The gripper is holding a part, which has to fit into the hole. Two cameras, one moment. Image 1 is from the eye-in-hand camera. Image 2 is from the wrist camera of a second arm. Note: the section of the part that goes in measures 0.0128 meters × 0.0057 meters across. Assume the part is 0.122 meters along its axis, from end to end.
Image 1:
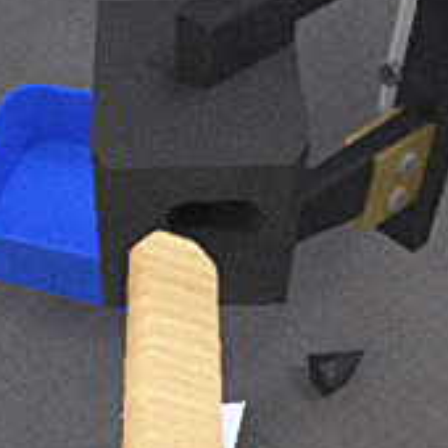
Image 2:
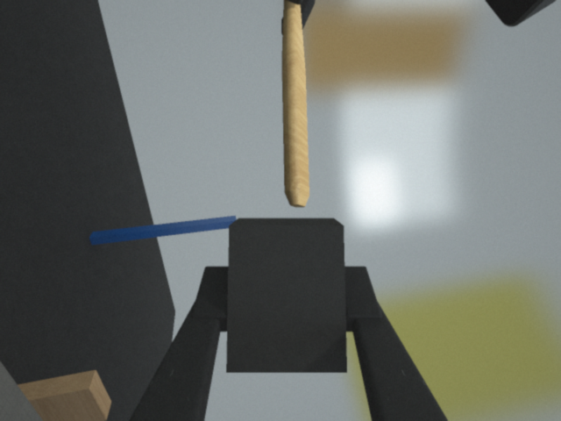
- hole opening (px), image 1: [214, 221]
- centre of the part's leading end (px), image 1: [173, 245]
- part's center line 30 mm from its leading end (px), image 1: [173, 414]
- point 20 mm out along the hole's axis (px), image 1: [220, 321]
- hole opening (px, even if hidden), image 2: [297, 220]
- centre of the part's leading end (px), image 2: [297, 206]
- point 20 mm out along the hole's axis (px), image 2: [297, 156]
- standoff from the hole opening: 5 mm
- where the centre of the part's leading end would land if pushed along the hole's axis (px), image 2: [297, 222]
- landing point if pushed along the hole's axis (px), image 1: [172, 220]
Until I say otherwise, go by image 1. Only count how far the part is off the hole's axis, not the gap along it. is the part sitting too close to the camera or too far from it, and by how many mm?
too close to the camera, 1 mm
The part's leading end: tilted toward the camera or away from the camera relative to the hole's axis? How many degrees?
toward, 1°
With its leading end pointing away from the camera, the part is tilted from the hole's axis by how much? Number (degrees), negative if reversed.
-1
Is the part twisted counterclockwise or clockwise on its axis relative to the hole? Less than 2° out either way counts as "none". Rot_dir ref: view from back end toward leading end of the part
clockwise
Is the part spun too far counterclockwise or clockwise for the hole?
Clockwise
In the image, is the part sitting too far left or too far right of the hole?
Left
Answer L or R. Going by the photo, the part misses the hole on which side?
L
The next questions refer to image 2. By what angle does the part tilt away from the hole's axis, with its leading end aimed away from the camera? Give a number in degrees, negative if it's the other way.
-1
